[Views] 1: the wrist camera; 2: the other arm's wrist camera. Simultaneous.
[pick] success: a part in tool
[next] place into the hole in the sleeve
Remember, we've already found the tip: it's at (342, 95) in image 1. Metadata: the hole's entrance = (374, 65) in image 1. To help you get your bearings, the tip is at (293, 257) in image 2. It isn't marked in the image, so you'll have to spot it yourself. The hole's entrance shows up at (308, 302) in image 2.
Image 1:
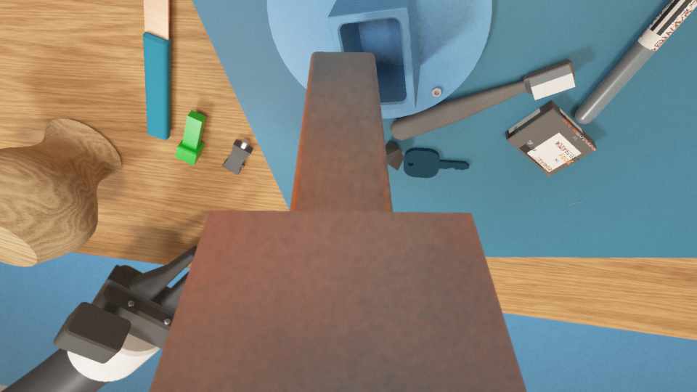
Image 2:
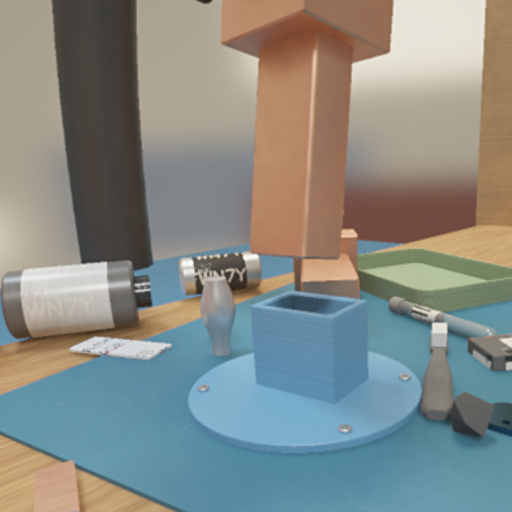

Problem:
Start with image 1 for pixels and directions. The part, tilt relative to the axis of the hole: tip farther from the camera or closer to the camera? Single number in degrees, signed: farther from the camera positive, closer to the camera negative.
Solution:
4.6
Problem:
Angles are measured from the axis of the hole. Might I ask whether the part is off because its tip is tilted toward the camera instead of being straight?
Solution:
No
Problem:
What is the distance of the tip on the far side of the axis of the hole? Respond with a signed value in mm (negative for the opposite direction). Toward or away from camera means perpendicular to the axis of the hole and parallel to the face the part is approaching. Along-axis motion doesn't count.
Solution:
4.2
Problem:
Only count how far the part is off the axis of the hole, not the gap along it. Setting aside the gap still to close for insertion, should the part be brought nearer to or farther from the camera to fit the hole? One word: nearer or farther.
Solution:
nearer
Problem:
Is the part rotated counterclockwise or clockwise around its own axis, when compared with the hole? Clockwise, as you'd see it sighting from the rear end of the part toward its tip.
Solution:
Clockwise
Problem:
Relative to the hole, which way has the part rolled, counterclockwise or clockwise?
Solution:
Clockwise
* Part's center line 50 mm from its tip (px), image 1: (341, 166)
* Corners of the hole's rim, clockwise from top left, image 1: (338, 25), (398, 18), (407, 102), (354, 105)
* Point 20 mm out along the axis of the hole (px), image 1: (368, 87)
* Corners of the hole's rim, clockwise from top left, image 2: (261, 304), (291, 292), (356, 301), (329, 314)
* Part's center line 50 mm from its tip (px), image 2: (299, 156)
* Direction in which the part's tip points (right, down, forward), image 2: [-0.06, 0.99, 0.11]
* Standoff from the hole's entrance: 26.6 mm
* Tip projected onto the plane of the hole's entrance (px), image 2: (296, 307)
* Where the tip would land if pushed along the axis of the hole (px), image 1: (352, 66)
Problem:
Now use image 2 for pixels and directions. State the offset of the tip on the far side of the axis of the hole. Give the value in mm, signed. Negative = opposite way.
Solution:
-8.7
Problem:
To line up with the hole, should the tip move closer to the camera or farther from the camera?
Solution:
Farther
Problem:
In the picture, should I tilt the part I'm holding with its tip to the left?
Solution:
No
